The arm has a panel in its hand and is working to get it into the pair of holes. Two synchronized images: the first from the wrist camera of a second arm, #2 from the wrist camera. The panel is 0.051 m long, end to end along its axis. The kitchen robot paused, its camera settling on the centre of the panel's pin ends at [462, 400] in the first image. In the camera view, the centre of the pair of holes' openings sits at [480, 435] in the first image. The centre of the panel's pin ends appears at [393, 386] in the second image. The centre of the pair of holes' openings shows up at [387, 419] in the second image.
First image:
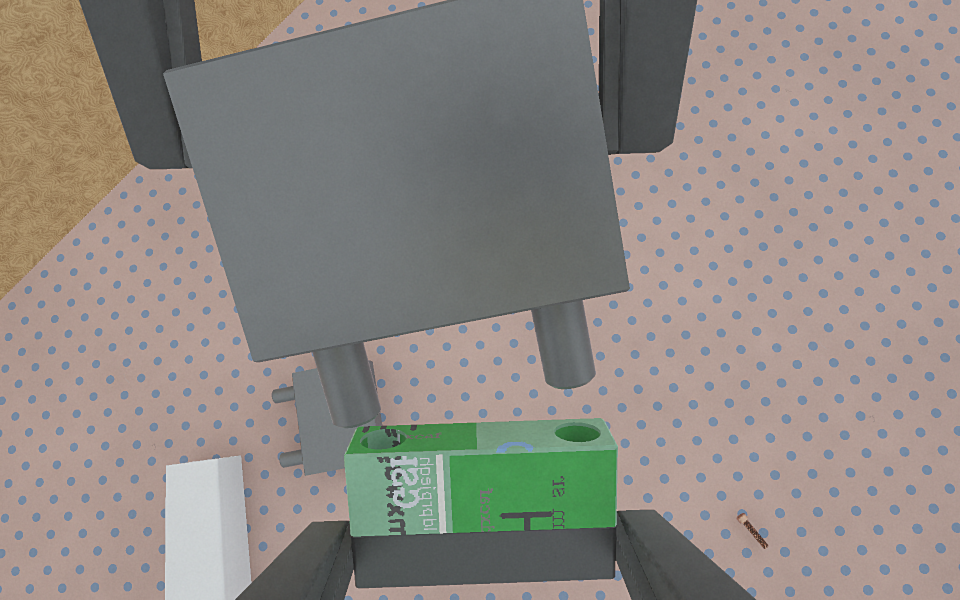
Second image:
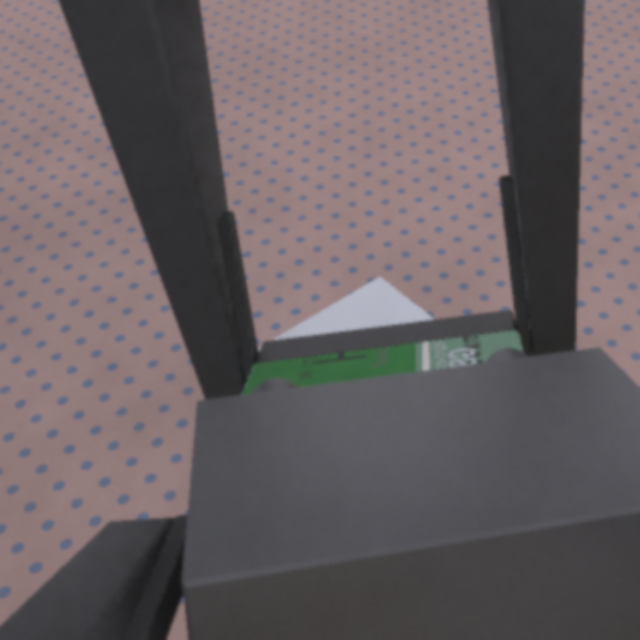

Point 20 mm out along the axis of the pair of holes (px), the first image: [476, 318]
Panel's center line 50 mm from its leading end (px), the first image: [378, 43]
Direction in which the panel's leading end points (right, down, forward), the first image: [0.21, 0.95, 0.22]
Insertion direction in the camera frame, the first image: [0.03, 0.98, 0.22]
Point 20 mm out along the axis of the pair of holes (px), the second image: [382, 489]
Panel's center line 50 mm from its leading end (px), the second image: [477, 603]
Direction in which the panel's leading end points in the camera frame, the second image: [-0.20, -0.14, 0.97]
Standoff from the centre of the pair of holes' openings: 10.1 mm
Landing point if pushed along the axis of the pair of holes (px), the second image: [394, 357]
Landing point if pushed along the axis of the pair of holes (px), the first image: [465, 463]
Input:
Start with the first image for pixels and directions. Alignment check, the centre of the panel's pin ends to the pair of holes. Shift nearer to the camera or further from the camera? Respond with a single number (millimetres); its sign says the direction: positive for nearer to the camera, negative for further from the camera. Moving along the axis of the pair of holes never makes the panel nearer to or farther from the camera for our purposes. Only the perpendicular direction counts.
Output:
-9.4
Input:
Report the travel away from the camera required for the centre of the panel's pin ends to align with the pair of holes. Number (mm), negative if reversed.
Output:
9.4
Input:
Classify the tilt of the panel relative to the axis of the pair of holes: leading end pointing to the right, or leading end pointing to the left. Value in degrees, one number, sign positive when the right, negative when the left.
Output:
10
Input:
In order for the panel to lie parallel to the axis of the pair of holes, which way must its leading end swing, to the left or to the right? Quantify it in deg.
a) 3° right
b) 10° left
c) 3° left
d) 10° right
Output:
b
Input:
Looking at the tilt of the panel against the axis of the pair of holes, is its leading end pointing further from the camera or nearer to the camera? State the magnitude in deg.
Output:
0°
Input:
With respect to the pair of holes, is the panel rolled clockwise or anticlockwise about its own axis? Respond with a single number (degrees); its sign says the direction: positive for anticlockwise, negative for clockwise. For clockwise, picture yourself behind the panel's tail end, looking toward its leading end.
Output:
-4
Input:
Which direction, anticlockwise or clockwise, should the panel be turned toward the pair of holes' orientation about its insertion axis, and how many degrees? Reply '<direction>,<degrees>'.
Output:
anticlockwise,4
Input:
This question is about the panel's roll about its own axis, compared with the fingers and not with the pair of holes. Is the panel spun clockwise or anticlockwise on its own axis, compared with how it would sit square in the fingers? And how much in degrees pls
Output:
0°
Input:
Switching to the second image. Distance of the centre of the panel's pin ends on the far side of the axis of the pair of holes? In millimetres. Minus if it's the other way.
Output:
-9.7
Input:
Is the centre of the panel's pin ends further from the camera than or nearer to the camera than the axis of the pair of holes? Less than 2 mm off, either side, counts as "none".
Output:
Nearer
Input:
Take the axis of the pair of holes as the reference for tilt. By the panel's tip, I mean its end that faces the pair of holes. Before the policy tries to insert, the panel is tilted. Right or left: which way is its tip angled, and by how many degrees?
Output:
Left, 10 degrees
